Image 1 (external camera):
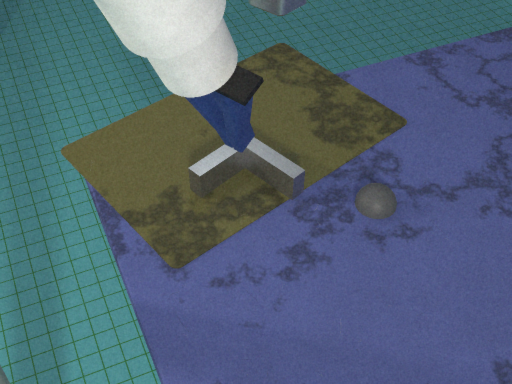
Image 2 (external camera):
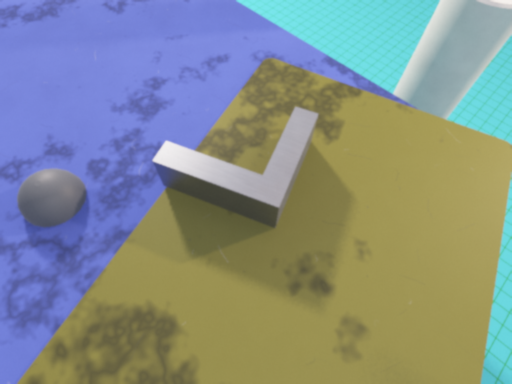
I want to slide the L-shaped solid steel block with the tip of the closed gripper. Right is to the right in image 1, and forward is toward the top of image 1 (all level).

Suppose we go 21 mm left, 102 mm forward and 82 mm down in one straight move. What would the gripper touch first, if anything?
Nothing
